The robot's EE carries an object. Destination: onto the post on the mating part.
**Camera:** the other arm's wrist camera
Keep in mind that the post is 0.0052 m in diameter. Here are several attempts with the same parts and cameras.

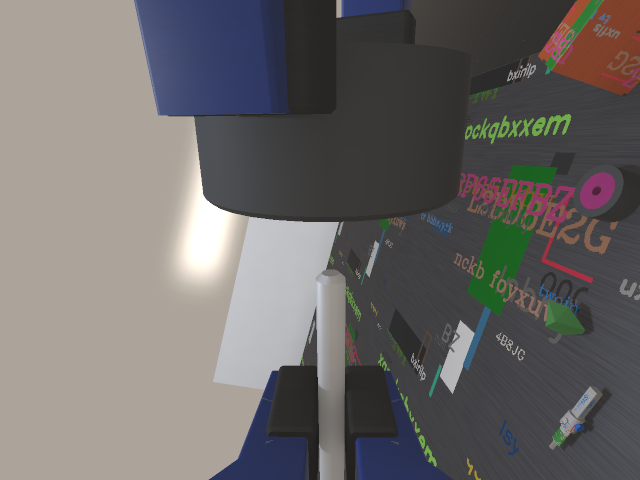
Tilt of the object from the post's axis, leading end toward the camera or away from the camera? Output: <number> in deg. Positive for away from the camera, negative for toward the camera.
0.0

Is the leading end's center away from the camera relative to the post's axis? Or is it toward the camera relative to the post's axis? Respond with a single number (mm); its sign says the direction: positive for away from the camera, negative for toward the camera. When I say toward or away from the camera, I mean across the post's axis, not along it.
0

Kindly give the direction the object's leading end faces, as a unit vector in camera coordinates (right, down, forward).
[0.02, 0.95, 0.32]

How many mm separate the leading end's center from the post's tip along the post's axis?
14 mm

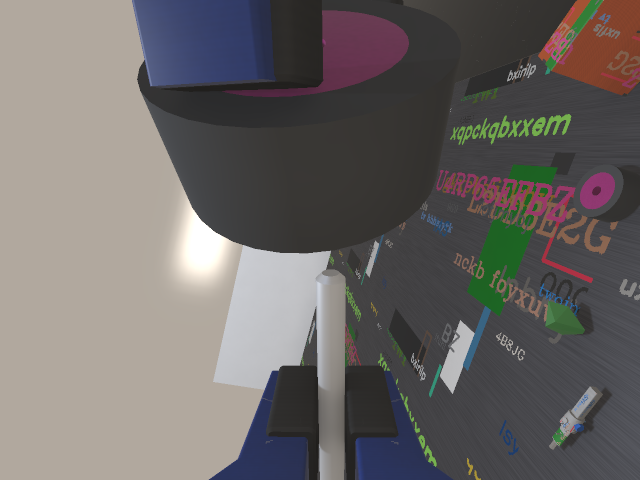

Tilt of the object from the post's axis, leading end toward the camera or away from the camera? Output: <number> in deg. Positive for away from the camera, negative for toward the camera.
+28.7

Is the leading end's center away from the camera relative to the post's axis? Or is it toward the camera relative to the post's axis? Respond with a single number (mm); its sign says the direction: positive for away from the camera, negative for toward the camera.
+1

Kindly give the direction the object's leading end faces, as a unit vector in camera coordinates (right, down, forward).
[0.08, 0.68, 0.73]

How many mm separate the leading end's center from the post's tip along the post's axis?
18 mm

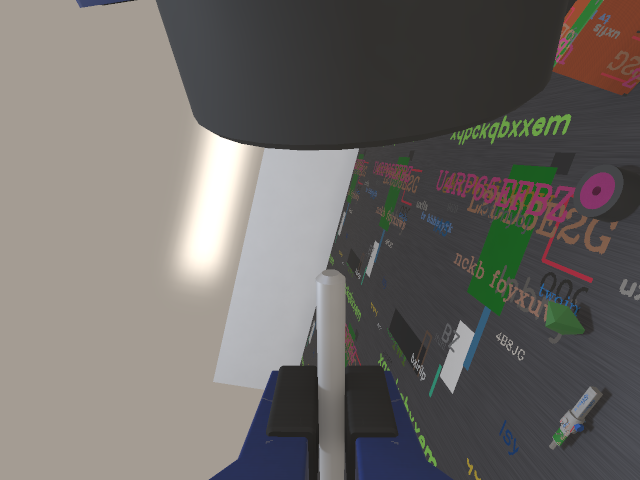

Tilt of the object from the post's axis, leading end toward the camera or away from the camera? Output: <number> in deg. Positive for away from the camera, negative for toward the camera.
+18.1

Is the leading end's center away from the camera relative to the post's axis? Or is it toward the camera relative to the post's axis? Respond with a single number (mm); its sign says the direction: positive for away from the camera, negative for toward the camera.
-11

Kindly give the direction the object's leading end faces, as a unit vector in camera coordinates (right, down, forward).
[0.13, 0.80, 0.59]

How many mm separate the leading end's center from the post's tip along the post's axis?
29 mm

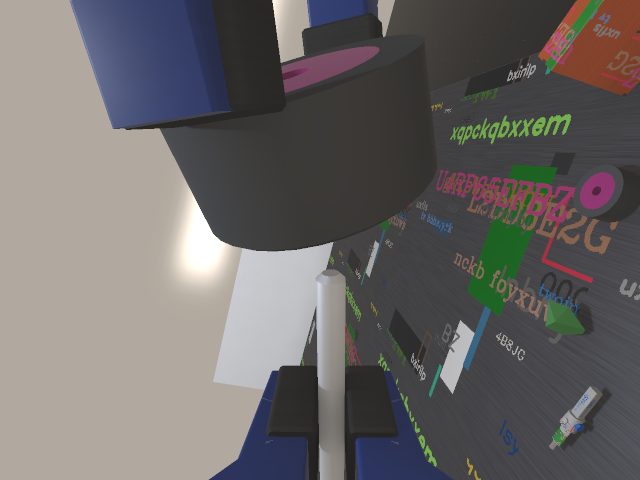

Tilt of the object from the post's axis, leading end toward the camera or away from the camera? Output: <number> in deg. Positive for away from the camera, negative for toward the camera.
+14.4

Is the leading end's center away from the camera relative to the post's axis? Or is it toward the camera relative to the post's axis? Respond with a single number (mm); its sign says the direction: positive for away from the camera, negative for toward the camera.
+4

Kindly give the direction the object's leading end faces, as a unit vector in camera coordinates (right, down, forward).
[0.26, 0.81, 0.52]

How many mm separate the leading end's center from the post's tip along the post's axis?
14 mm

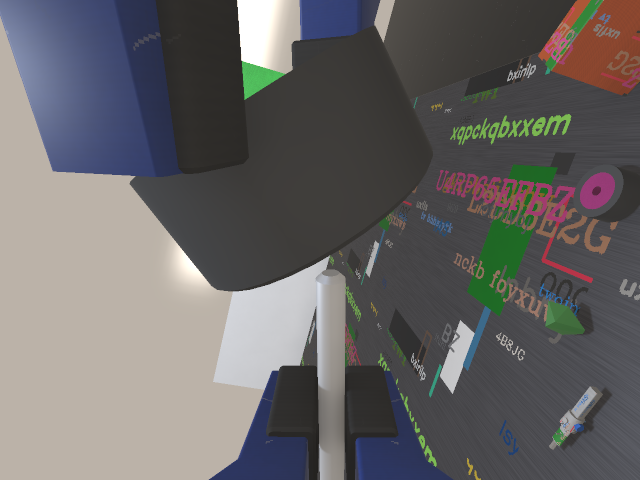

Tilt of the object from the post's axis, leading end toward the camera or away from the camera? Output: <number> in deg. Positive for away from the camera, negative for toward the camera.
+4.1

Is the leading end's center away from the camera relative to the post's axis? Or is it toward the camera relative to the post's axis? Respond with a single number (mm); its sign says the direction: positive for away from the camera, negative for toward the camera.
-2

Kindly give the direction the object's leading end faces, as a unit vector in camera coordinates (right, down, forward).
[0.51, 0.80, 0.33]

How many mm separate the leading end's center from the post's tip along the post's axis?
11 mm

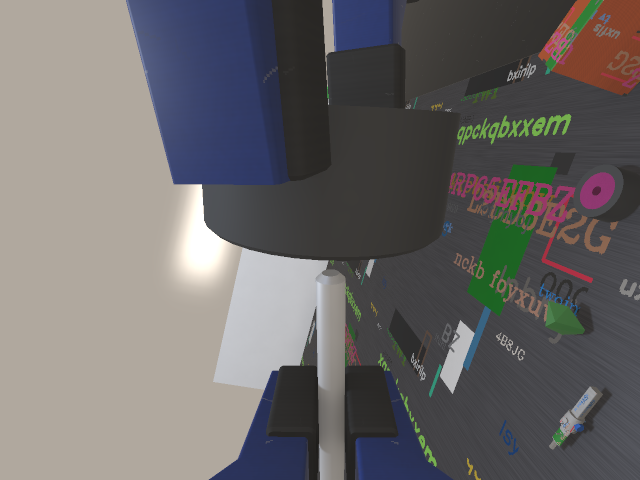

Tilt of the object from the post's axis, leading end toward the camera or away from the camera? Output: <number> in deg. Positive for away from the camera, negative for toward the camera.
+0.1

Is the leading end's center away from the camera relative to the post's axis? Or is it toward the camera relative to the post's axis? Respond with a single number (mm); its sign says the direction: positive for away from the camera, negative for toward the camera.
+2

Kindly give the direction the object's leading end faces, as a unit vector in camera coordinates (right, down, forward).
[-0.04, 0.95, 0.32]

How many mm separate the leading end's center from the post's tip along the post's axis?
9 mm

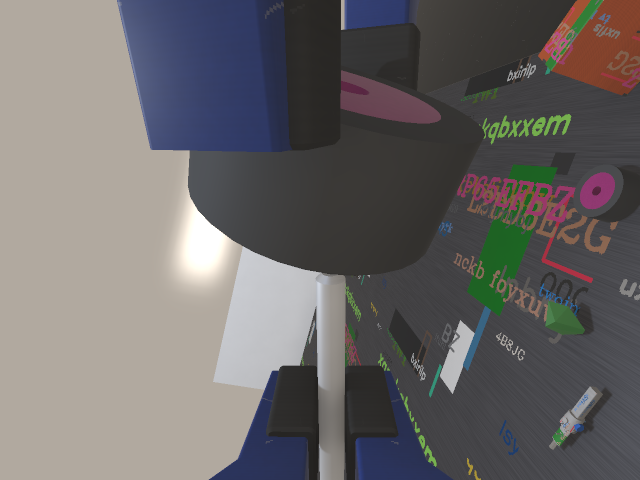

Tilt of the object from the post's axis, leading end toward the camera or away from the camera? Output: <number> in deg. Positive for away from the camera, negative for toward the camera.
+14.8

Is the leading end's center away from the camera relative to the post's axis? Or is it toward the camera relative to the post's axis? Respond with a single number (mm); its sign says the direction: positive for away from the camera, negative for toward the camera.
0

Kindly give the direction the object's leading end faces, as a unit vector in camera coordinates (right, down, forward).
[-0.24, 0.81, 0.53]

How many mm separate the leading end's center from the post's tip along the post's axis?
13 mm

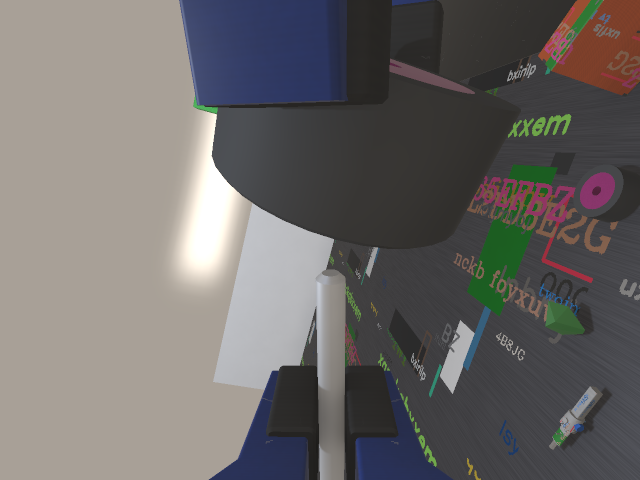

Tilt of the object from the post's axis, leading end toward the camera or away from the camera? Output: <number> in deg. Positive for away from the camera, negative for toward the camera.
+12.6

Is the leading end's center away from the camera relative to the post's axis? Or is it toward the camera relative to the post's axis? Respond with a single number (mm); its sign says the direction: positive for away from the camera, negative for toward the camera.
0

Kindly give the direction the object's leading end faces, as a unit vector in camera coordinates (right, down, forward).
[-0.27, 0.82, 0.50]

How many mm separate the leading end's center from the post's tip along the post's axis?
16 mm
